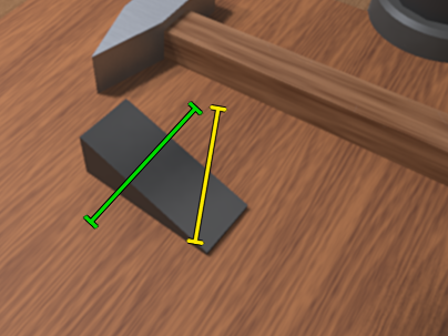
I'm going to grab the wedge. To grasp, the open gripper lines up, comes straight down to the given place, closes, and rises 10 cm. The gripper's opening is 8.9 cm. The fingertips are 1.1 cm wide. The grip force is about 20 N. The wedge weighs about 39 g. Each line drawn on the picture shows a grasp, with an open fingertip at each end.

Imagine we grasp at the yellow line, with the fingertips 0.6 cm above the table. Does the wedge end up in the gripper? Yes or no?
No
